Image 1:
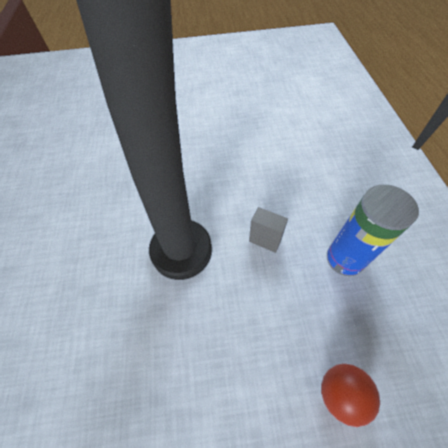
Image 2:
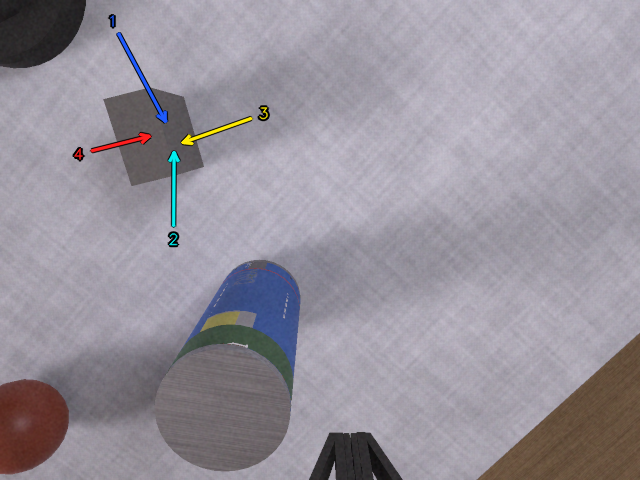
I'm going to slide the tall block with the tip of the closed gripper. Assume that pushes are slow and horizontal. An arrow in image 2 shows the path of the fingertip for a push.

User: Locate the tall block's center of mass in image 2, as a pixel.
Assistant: (160, 137)

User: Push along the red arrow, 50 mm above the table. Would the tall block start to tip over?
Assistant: Yes
